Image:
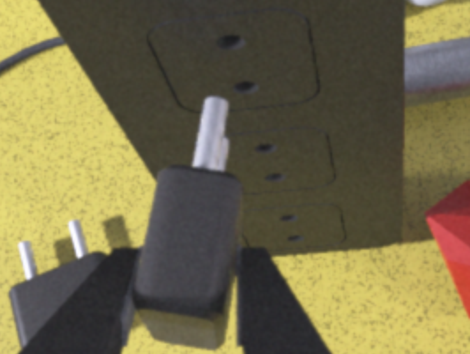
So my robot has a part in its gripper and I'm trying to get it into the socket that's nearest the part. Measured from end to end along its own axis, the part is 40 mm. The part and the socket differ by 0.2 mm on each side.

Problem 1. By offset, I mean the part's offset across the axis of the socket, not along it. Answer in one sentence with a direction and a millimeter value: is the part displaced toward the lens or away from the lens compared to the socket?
It is displaced 1.1 mm toward the lens.
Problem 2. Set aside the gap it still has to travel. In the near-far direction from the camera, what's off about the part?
It's too near the camera.
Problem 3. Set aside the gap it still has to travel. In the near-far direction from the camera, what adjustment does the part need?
Move it farther from the camera.
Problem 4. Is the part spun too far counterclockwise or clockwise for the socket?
Clockwise
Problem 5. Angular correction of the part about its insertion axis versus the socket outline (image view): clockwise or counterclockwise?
counterclockwise
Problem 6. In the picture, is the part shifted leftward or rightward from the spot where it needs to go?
It's shifted leftward.
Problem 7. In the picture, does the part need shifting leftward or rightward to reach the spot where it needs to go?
It needs shifting rightward.
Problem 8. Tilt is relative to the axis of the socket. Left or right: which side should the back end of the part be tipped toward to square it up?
Right
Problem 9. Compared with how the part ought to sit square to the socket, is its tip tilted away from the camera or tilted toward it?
Toward it
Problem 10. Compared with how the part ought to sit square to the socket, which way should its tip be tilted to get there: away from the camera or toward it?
Away from the camera
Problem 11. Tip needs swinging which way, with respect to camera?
Away from the camera.
